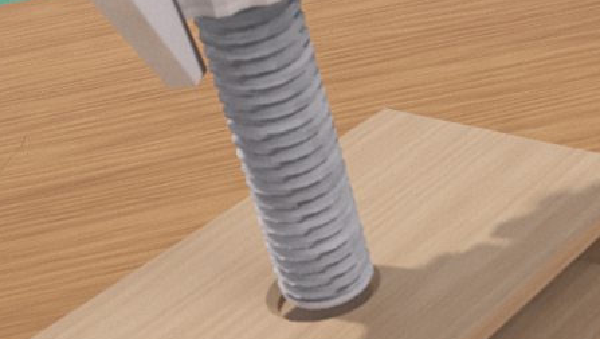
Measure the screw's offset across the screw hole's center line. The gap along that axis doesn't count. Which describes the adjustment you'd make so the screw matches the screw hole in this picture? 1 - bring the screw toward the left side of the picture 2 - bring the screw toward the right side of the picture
1
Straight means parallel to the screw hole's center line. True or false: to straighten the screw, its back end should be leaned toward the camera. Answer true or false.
false
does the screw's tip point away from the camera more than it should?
yes
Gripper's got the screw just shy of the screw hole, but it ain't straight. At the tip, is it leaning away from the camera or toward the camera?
Away
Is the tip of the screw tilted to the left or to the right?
The tip is tilted to the right.
